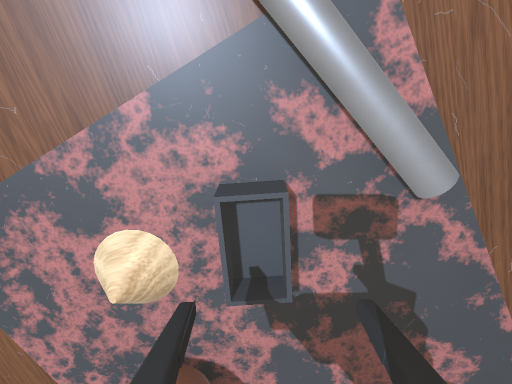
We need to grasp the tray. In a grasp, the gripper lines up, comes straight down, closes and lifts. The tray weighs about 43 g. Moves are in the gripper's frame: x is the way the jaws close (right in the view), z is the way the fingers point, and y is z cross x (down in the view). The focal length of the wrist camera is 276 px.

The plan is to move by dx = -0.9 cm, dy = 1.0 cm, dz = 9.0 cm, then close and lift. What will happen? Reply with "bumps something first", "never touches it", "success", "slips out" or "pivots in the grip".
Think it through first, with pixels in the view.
Open fingertips: [208, 241] and [305, 240]
Their height above the table: 1.4 cm
Way in: clear.
The fingers overlap it by 2.0 cm from their tips.
Width at the pads: 5.2 cm
Once gripped, the pads press on it head-on.
Weight: about 43 g
Center of mass: [255, 240], 0.2 cm horizontally from the middle of where it's gripped
The pads can hold that.
Answer: success

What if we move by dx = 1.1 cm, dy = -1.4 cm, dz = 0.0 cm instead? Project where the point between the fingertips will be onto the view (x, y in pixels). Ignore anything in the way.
[299, 281]

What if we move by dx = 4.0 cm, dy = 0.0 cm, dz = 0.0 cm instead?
[357, 304]
